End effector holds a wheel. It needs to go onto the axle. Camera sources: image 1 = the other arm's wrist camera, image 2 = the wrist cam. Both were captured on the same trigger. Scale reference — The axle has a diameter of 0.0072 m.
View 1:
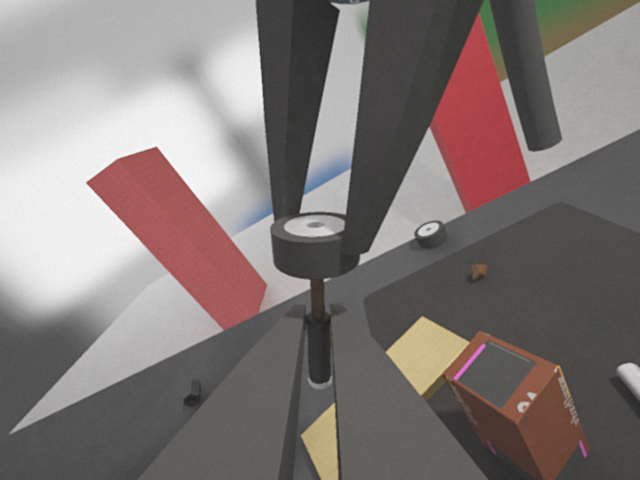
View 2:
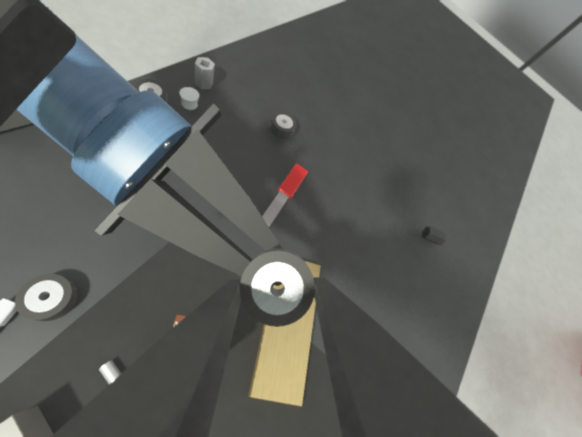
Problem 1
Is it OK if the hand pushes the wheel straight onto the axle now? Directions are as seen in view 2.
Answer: Not yet. Shift the wheel 0.6 mm toward the top of the picture. Then guide it straight on.
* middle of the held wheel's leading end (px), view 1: [316, 259]
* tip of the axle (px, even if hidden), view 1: [316, 262]
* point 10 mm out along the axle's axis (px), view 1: [315, 243]
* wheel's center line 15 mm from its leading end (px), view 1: [315, 230]
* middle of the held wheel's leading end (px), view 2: [278, 282]
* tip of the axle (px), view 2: [277, 280]
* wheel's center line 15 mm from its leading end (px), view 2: [277, 287]
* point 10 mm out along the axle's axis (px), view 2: [277, 284]
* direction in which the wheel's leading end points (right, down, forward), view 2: [-0.03, 0.02, 1.00]
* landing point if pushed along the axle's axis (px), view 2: [278, 281]
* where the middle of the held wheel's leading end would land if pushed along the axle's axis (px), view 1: [316, 261]
